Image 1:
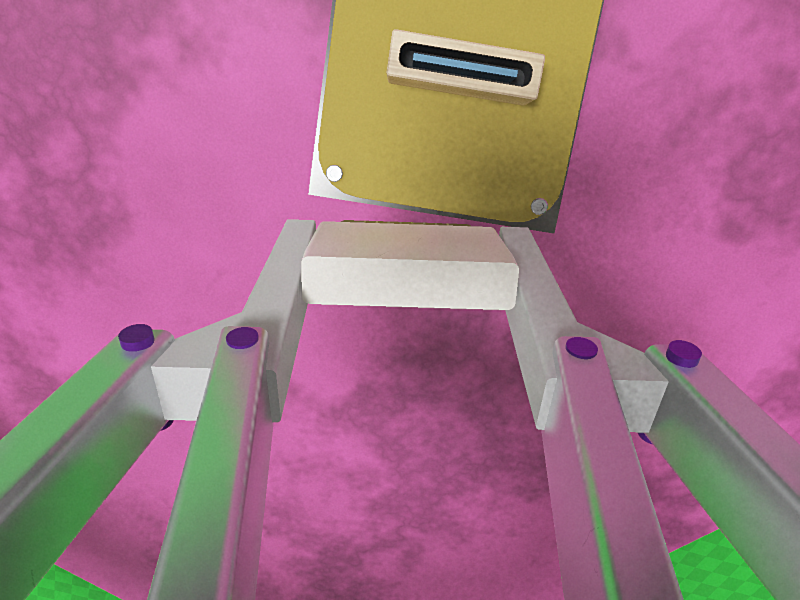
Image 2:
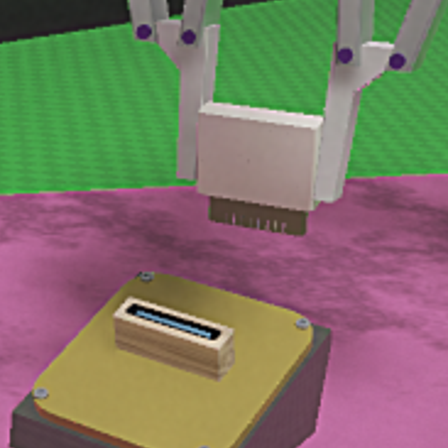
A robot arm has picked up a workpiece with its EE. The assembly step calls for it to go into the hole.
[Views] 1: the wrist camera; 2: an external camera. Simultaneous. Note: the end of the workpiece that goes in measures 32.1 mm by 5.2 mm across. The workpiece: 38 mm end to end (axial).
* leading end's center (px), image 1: [405, 232]
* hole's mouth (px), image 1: [465, 64]
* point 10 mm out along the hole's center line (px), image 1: [470, 56]
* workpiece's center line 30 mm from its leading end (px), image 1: [408, 270]
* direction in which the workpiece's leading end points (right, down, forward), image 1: [-0.01, -0.34, 0.94]
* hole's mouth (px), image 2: [172, 321]
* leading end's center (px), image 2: [257, 225]
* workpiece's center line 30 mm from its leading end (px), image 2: [260, 138]
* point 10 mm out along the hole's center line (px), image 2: [171, 296]
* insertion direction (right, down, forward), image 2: [0.11, 0.75, 0.65]
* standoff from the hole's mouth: 12.2 mm
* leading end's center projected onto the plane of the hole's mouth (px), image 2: [257, 256]
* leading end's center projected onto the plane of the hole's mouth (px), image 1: [405, 227]

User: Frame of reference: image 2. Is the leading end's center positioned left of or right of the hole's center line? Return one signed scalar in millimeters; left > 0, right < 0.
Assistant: -26.9

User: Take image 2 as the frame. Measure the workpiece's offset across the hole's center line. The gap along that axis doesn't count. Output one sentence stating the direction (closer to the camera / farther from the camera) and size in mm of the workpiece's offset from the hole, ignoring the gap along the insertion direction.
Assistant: The workpiece is 32.3 mm farther from the camera.

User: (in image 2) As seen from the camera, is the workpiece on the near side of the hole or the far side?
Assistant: far

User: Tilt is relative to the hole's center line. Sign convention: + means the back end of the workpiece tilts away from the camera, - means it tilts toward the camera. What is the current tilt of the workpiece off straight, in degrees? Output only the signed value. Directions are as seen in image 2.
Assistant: +8

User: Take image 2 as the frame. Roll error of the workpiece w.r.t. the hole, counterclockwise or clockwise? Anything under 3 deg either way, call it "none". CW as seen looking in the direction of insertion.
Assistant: counterclockwise

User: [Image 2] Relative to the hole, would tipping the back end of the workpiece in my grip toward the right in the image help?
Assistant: No

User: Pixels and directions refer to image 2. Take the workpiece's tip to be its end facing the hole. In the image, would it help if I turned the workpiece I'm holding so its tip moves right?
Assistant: Yes
